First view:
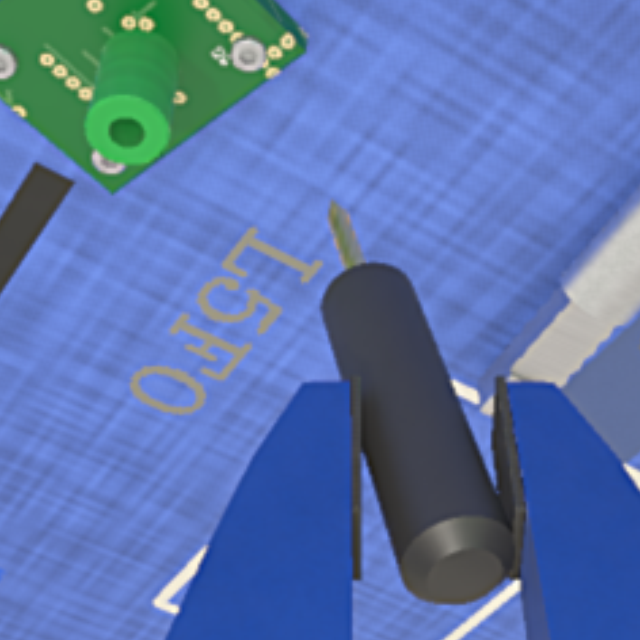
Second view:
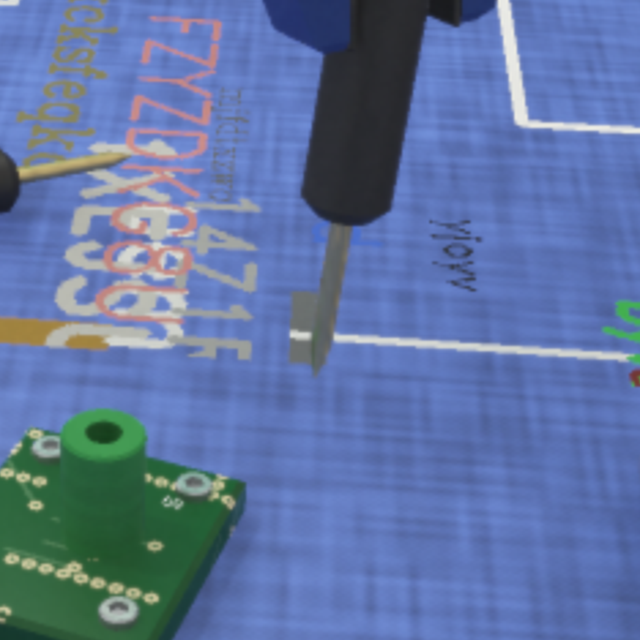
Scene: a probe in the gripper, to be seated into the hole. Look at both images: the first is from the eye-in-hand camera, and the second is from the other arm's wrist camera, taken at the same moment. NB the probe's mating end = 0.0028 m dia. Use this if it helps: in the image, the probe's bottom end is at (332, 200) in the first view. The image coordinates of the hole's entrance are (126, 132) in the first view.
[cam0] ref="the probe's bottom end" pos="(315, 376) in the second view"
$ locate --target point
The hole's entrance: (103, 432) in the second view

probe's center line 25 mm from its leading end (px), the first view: (370, 310)
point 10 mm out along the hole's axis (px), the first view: (117, 180)
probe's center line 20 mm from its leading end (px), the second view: (341, 227)
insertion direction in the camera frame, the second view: [-0.01, 0.85, 0.53]
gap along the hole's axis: 5 mm
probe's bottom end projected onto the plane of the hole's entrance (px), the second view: (312, 406)
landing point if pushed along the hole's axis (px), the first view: (332, 178)
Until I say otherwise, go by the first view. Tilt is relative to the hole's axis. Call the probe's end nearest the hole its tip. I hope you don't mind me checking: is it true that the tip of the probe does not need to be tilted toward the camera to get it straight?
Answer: No
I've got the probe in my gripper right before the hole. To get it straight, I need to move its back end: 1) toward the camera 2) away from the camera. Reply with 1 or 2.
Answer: 2
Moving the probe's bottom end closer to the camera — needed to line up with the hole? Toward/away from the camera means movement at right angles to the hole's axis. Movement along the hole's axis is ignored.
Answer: yes
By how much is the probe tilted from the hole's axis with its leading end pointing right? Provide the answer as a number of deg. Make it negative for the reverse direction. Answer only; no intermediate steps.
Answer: -10
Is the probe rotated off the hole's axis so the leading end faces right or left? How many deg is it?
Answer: 10° left
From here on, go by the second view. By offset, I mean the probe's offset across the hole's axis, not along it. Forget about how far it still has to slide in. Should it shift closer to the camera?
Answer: Yes
